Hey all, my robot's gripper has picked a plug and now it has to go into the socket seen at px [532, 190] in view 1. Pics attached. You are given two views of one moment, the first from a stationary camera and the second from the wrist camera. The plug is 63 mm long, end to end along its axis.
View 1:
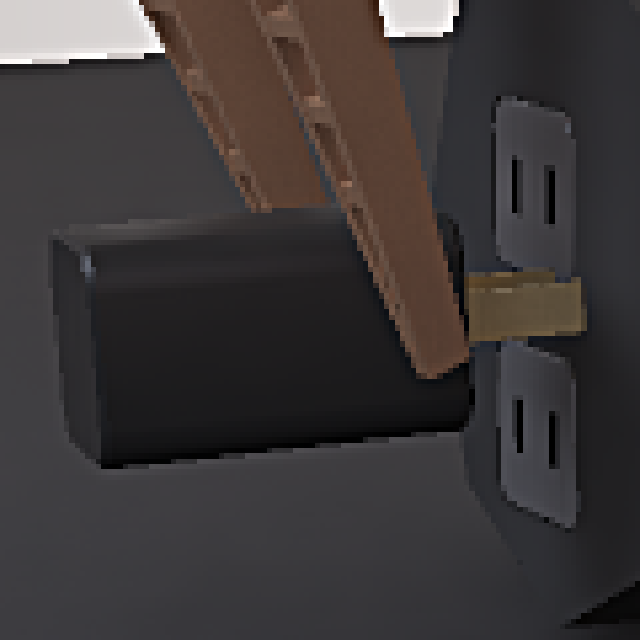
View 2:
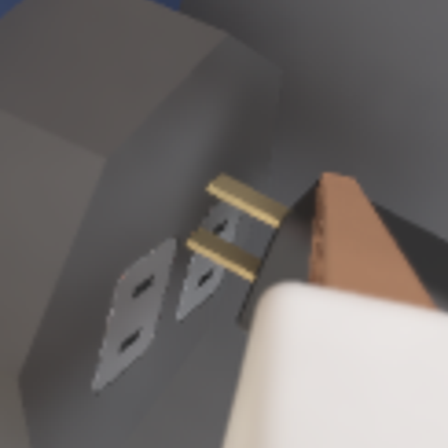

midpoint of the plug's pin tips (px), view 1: (569, 299)
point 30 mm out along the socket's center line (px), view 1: (314, 201)
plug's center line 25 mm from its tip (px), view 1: (379, 318)
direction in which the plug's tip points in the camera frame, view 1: [0.93, -0.13, 0.35]
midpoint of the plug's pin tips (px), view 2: (202, 208)
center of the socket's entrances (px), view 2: (136, 314)
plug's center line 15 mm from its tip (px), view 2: (271, 245)
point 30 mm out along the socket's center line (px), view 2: (274, 382)
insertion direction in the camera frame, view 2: [-0.89, -0.41, 0.20]
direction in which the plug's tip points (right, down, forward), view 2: [-0.88, -0.47, 0.11]
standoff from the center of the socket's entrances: 3.1 mm
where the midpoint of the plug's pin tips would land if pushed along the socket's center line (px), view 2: (188, 202)
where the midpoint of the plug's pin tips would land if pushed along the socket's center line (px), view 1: (592, 297)

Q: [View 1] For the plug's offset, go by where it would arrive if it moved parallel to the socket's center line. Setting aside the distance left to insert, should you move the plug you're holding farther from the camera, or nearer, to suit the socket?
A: Farther

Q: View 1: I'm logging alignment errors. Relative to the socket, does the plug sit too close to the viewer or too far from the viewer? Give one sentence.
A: It sits too close to the viewer.

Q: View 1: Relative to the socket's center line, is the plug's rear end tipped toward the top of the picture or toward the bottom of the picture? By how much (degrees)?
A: 2° down

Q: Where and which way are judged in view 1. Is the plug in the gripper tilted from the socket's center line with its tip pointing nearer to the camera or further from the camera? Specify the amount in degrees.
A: 6° nearer

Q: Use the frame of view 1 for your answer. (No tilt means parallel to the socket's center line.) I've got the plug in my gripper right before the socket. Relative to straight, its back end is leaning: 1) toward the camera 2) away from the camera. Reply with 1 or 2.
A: 2
